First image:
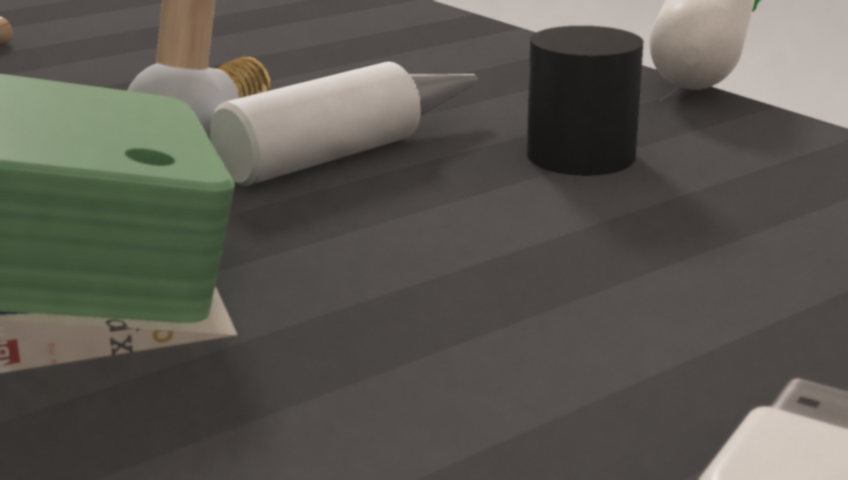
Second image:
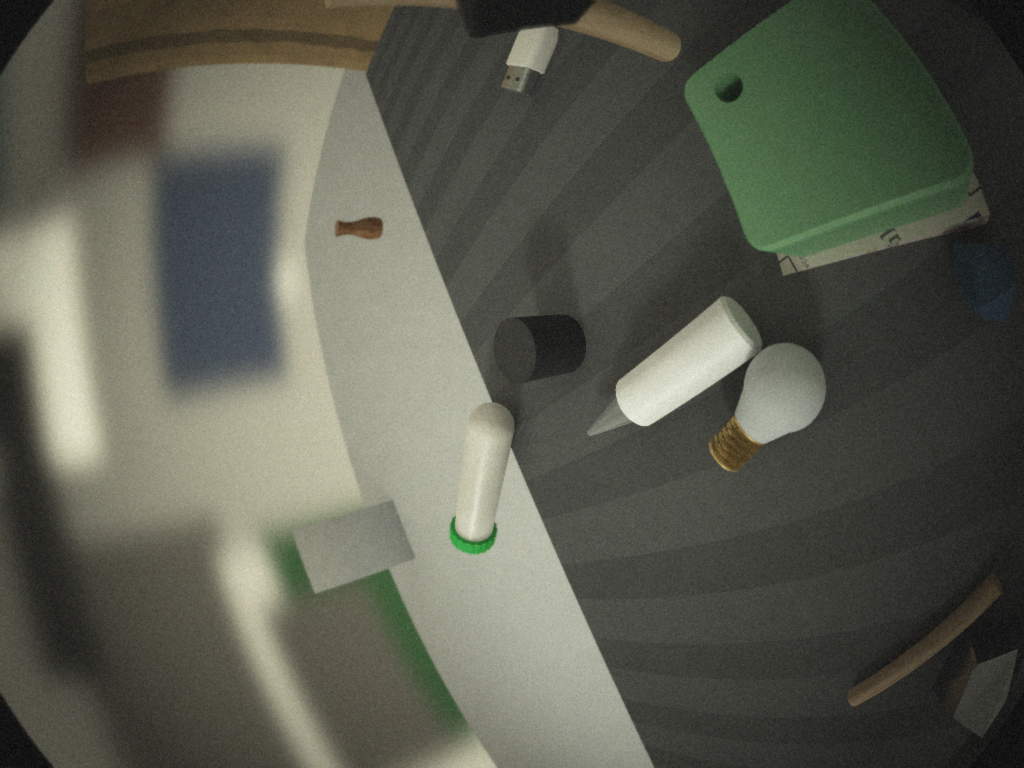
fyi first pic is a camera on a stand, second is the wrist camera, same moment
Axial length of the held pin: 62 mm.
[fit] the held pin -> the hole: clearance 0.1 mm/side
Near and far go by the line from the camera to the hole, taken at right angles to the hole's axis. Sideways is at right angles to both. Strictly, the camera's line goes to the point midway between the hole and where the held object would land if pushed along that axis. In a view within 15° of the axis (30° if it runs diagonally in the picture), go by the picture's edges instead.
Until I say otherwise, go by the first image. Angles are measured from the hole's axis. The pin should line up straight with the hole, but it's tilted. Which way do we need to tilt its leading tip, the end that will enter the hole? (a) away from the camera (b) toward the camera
a
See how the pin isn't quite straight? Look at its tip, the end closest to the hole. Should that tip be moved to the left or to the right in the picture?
Left
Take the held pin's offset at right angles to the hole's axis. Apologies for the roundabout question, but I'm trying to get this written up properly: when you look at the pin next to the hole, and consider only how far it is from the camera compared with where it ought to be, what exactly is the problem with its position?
It's too close to the camera
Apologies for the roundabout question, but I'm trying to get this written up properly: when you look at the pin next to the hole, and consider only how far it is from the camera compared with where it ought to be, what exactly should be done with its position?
Move it farther from the camera
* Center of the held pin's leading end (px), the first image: [181, 65]
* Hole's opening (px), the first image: [150, 157]
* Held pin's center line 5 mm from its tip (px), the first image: [185, 31]
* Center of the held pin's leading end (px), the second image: [665, 45]
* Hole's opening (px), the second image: [728, 87]
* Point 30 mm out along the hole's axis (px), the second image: [631, 36]
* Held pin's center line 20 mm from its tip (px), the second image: [594, 16]
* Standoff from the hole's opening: 16.6 mm
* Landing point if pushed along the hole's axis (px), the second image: [713, 72]
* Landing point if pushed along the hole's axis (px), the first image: [163, 170]
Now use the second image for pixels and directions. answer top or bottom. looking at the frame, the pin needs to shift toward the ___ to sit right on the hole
bottom
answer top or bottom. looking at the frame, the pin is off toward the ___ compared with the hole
top
